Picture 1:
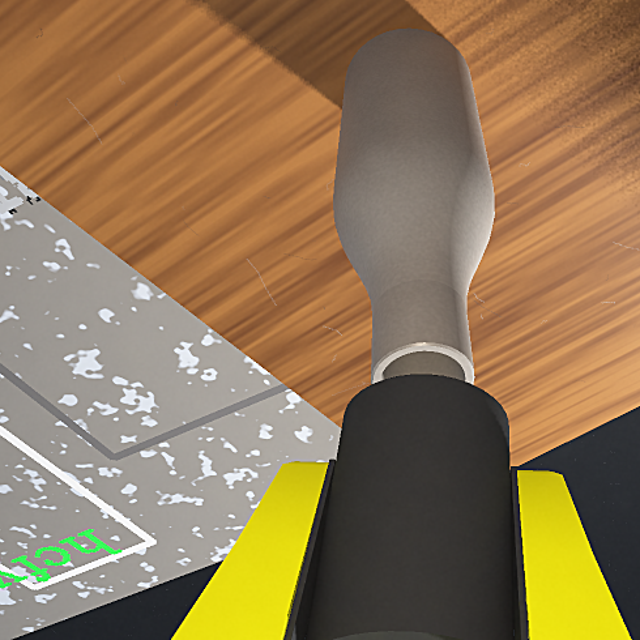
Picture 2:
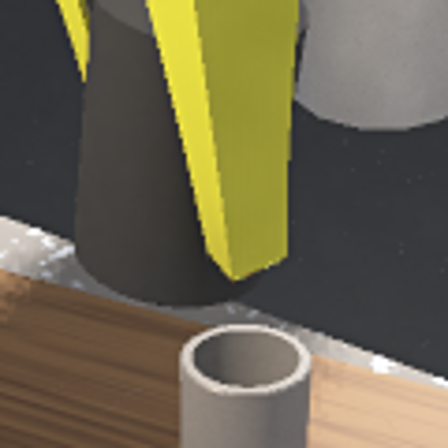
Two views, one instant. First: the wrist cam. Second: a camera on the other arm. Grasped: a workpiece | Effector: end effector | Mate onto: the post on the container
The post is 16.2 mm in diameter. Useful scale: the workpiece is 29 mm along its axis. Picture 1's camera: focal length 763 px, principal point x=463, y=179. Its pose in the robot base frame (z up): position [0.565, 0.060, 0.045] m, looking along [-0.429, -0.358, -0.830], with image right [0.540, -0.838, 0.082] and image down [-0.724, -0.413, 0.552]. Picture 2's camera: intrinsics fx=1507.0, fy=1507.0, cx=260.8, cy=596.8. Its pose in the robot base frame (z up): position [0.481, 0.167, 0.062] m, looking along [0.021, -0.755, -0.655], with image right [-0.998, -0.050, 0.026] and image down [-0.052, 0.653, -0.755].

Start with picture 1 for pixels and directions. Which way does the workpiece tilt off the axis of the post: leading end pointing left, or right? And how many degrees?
Right, 6°
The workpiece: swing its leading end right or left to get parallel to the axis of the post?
Left
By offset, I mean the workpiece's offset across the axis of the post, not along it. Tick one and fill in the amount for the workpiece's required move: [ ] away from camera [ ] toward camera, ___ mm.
Away from camera, 10.1 mm
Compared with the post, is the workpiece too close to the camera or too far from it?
Too close
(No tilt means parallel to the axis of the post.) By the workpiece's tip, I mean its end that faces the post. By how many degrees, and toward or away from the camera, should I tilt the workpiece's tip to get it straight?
5 degrees, away from the camera.
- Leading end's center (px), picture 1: x=426, y=424
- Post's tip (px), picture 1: x=423, y=381
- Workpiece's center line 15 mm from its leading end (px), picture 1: x=418, y=537
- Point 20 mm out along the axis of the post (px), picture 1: x=428, y=496
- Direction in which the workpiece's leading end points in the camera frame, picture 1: [0.02, -0.62, 0.78]
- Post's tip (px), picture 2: x=246, y=357
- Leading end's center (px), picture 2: x=169, y=254
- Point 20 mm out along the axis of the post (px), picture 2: x=249, y=205
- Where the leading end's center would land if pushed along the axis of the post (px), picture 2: x=171, y=378
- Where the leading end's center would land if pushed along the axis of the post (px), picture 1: x=421, y=334
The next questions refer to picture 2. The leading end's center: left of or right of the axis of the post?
Left
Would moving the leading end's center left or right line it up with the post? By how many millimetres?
Right, 8.9 mm
